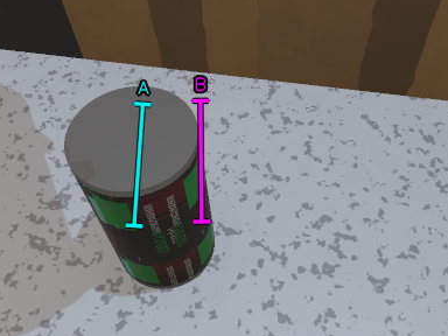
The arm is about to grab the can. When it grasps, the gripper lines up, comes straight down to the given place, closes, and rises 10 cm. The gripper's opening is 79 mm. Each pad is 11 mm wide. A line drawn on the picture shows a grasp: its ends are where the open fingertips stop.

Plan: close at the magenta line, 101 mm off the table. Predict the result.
It slips out as the fingers close.
